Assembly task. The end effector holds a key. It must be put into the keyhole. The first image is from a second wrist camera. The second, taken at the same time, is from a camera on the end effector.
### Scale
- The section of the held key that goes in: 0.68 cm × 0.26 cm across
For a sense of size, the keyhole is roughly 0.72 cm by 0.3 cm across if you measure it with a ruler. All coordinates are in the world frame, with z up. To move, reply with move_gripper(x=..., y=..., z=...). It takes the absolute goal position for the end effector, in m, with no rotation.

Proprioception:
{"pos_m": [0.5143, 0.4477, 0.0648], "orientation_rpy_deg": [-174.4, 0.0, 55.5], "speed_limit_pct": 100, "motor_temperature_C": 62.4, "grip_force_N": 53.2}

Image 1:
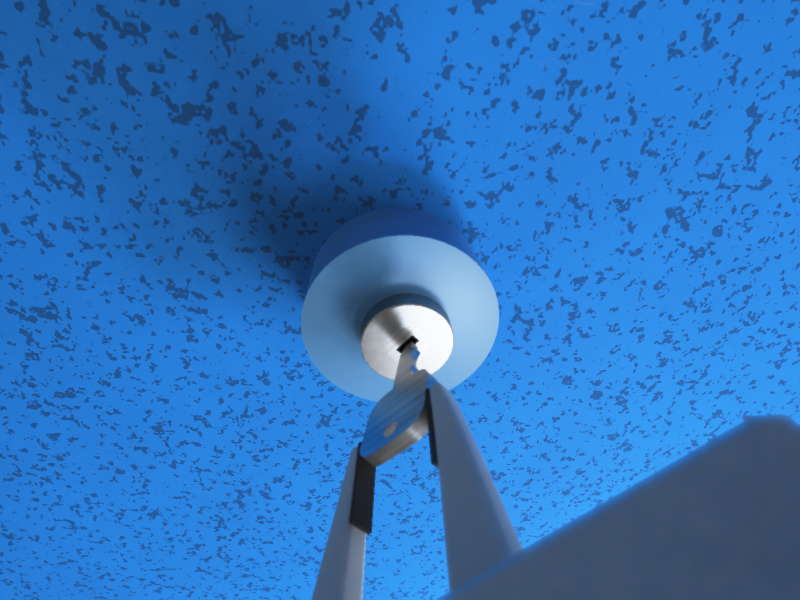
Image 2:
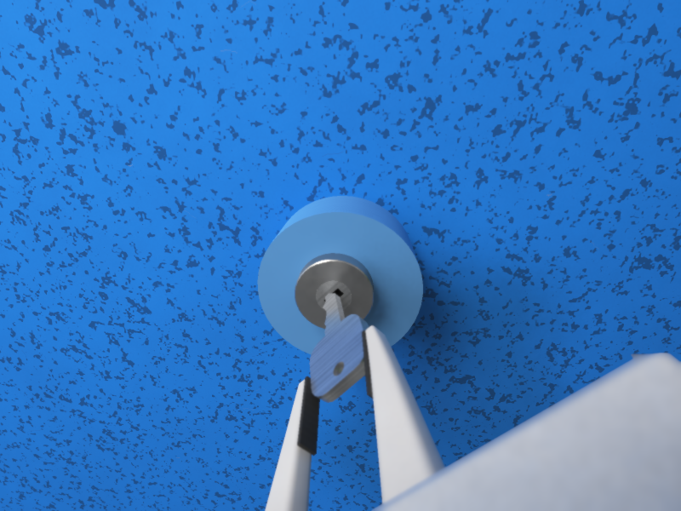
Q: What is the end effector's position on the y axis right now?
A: 0.4477 m
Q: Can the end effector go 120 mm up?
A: move_gripper(x=0.5143, y=0.4477, z=0.1848)
